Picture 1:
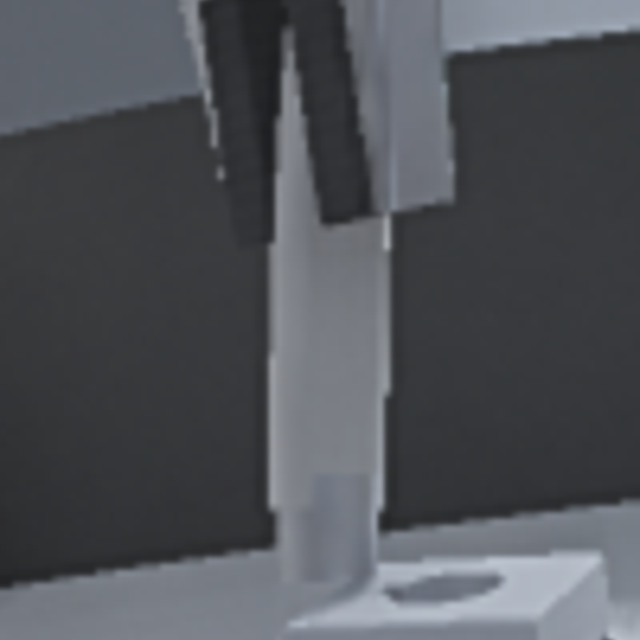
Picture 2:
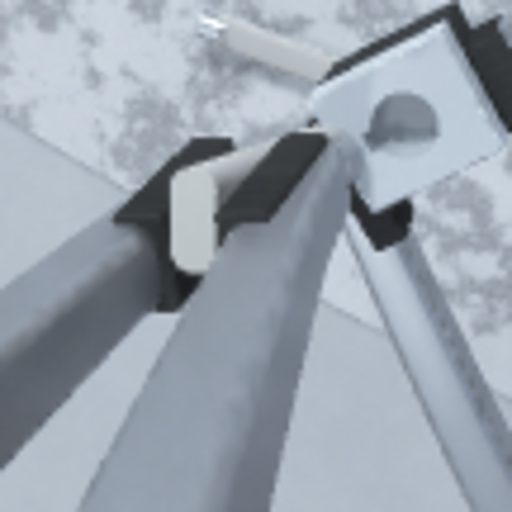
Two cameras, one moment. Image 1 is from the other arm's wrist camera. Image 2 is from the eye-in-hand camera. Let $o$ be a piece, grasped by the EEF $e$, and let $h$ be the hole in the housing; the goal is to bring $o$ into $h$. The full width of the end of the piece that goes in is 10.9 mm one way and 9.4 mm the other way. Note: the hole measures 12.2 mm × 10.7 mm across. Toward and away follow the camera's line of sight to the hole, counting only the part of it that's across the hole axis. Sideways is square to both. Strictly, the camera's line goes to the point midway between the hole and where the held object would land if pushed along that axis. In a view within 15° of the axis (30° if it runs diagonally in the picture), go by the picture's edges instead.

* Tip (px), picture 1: (329, 579)
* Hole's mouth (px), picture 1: (446, 587)
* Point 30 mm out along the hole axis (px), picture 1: (407, 251)
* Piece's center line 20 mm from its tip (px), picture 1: (328, 360)
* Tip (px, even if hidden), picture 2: (335, 158)
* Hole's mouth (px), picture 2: (404, 125)
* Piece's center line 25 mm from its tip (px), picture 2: (283, 181)
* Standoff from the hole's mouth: 1.2 mm
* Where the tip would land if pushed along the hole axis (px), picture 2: (337, 156)
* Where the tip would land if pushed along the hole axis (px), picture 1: (331, 592)
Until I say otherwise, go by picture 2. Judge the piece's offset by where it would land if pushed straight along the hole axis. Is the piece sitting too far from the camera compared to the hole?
Yes
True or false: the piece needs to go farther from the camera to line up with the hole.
False
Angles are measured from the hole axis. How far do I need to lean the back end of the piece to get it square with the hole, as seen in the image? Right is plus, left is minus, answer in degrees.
10°
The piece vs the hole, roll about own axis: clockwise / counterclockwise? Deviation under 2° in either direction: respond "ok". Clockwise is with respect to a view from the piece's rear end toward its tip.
Clockwise
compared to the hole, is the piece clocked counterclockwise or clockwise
clockwise
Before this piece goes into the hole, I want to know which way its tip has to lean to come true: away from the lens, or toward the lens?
Toward the lens
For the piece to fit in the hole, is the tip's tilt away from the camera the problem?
Yes
